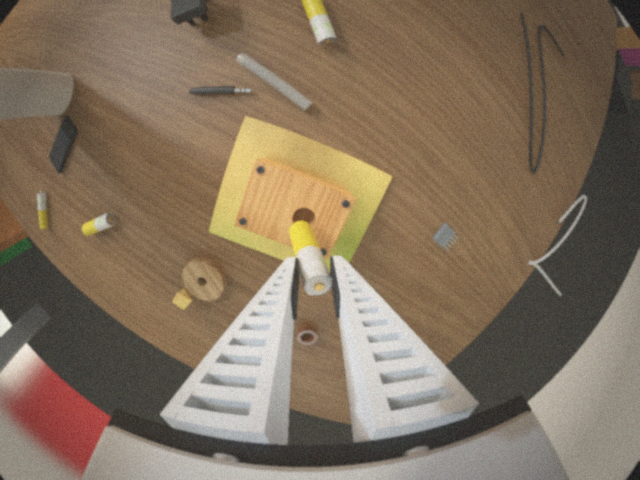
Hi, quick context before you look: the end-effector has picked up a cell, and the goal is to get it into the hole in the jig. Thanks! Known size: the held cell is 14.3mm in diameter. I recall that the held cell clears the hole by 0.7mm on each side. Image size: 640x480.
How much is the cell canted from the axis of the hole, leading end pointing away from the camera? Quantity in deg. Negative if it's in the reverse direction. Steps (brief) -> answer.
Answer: Leading end at [300, 230]
50 mm back along its center line: [318, 285]
If it were straight, that would be at [295, 266]
The difference has a component of 19.4 px farther from the camera
At about 1.89 px/mm, that's 19.4 / 1.89 = 10.3 mm
Its tail end leans asin(10.3 / 50) = 12° that way, so its leading end points closer to the camera
Answer: -12

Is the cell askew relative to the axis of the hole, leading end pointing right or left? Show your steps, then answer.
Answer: Leading end at [300, 230]
50 mm back along its center line: [318, 285]
If it were straight, that would be at [295, 266]
The difference has a component of 25.5 px right
At about 2.18 px/mm, that's 25.5 / 2.18 = 11.7 mm
Its tail end leans asin(11.7 / 50) = 14° that way, so its leading end points left
Answer: Left

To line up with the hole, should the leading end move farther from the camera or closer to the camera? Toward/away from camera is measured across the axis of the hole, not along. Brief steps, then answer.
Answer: Leading end at [300, 230], hole at [303, 218]
Gap along the axis ≈ 8.0 mm
Pushed straight in, it lands at [300, 226]
Its miss has a component of 7.9 px farther from the camera
Scale that way ≈ 1.44 px/mm
Offset = 7.9 / 1.44 = 5.5 mm
Answer: Closer
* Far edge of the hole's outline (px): [302, 230]
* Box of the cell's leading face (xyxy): [289, 220, 311, 239]
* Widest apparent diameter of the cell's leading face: 22 px
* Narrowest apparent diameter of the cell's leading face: 19 px
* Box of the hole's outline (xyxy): [292, 207, 315, 230]
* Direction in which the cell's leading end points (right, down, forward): [-0.22, -0.59, 0.78]
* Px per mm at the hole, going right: 1.5
